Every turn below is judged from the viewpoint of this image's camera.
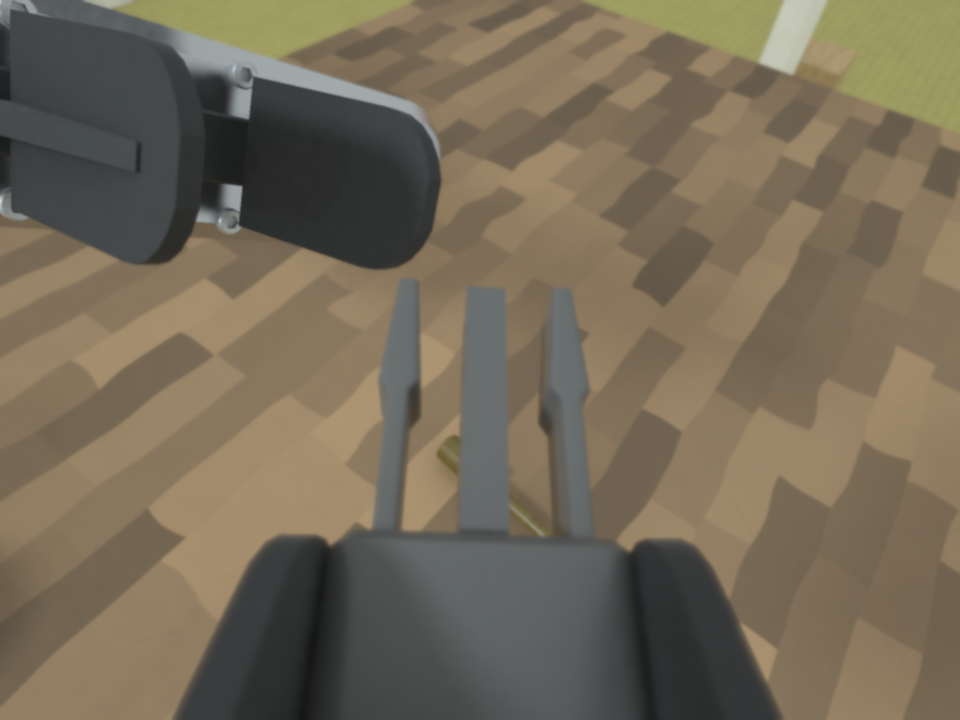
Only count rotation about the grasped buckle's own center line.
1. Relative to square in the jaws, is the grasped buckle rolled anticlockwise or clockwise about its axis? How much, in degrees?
clockwise, 4°
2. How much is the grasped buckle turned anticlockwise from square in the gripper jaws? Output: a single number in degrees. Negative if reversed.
-4
